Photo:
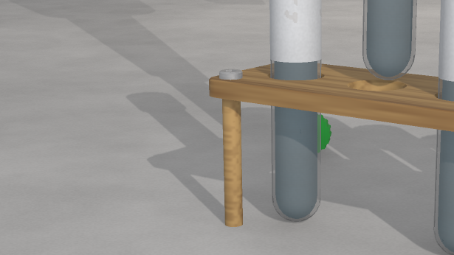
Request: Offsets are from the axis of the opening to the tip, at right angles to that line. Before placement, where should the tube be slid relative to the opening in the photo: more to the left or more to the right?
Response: It should be slid more to the left.

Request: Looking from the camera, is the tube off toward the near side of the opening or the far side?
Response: Far side

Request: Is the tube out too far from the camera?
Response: Yes

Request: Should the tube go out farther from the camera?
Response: No
